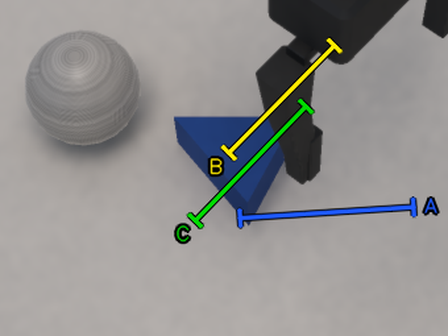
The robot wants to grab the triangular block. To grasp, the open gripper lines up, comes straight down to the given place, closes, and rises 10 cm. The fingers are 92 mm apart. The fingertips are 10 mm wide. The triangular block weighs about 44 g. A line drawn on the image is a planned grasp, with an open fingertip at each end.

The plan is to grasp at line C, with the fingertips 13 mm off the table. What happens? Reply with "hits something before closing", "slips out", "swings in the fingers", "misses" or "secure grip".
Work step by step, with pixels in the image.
Open fingertips: (195, 220) and (305, 106)
Way in: clear.
The fingers overlap it by 16 mm from their tips.
Width at the pads: 52 mm
Once gripped, the pads press on it about 25° from head-on.
Weight: about 44 g
Center of mass: (239, 157), 9 mm horizontally from the middle of where it's gripped
The pads can hold that.
Answer: secure grip
